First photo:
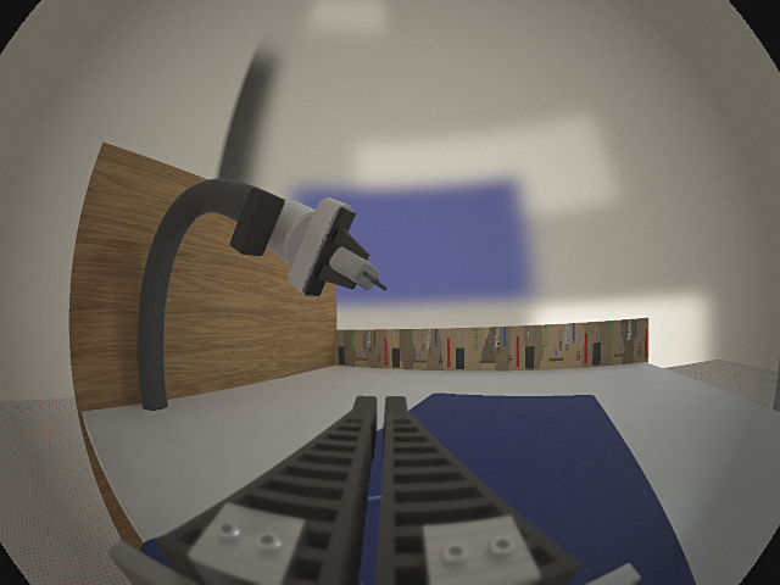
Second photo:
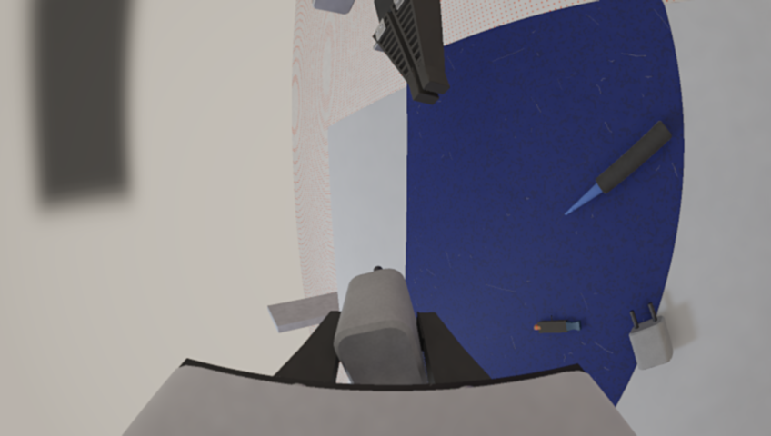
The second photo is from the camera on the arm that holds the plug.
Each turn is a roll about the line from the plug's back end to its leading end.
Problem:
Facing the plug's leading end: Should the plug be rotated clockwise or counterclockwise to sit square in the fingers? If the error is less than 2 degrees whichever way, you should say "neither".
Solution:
Counterclockwise
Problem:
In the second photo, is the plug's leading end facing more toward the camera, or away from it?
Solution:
Away
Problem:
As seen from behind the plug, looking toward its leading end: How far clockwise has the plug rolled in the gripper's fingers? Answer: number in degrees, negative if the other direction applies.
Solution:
-16.4
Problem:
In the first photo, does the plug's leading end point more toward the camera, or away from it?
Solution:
Toward
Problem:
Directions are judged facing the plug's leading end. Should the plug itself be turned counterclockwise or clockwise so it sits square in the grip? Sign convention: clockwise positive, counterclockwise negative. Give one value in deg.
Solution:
-16.4
